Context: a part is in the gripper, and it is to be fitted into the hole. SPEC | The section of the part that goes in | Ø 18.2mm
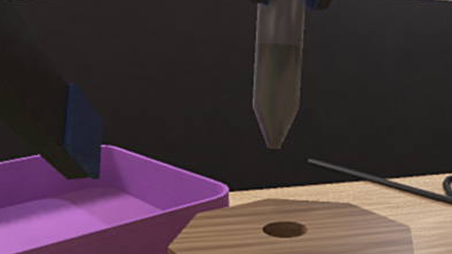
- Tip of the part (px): [273, 147]
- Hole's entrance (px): [285, 229]
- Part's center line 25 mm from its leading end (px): [276, 85]
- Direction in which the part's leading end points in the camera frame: [-0.06, 0.97, 0.23]
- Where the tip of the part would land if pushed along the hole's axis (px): [273, 226]
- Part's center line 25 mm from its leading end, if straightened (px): [274, 85]
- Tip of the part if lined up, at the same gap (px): [285, 149]

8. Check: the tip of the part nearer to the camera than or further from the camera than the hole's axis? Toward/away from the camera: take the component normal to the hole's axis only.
Further

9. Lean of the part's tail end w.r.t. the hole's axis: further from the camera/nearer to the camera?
Further

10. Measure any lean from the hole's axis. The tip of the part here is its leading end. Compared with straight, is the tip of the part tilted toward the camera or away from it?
The tip is tilted 2° toward the camera.

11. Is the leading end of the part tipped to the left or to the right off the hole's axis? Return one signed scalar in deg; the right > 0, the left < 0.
-3

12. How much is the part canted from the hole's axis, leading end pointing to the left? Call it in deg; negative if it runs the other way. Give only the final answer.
3
